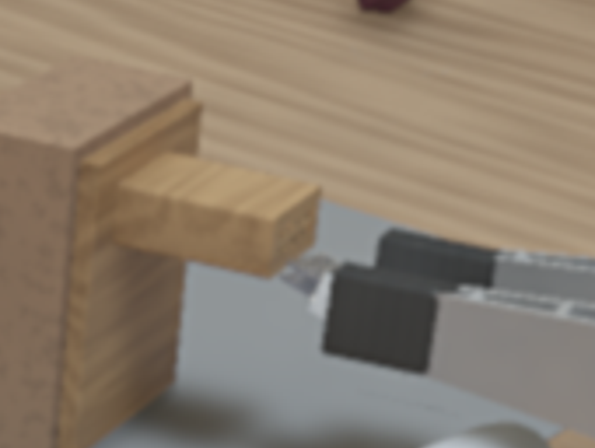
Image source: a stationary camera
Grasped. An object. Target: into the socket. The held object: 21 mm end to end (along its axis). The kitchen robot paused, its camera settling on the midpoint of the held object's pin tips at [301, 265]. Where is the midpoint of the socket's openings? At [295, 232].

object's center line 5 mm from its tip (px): [326, 280]
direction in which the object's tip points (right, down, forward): [-0.79, -0.53, 0.32]
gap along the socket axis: 1.5 mm
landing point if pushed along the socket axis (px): [292, 263]

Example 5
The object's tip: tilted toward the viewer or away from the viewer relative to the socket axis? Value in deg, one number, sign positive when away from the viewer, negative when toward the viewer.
1.7

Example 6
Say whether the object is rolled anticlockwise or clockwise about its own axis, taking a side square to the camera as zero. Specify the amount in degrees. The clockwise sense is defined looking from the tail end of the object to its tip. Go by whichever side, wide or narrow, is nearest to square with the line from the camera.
17.3° anticlockwise

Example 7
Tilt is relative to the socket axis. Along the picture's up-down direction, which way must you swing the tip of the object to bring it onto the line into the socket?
Downward

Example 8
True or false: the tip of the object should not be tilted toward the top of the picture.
True
